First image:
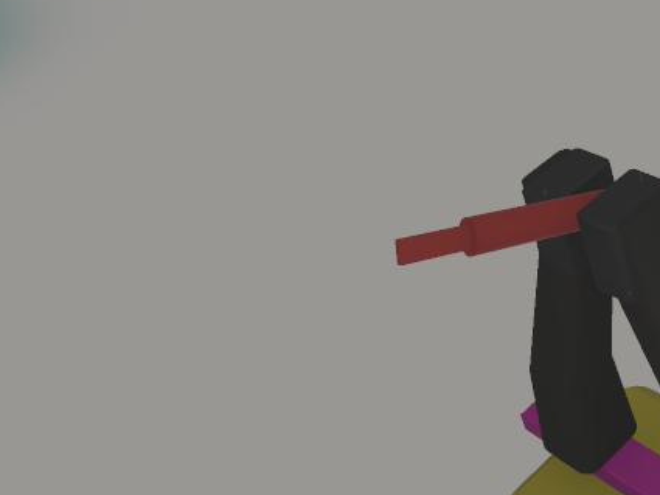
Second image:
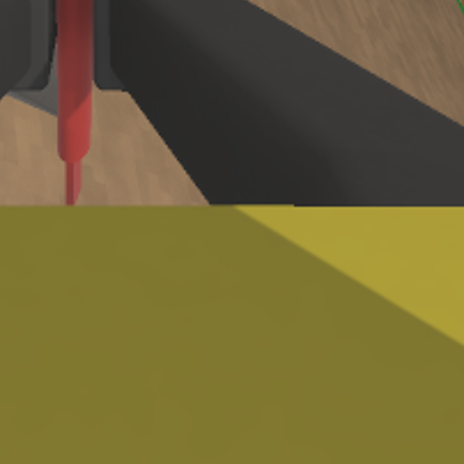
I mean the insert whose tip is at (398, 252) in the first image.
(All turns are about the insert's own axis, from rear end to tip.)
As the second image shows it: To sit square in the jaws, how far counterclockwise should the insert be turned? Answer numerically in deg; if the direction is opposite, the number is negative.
16

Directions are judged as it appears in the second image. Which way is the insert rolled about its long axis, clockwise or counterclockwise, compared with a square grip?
Clockwise

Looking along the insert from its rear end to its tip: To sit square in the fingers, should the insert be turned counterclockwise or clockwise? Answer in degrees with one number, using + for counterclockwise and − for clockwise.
16
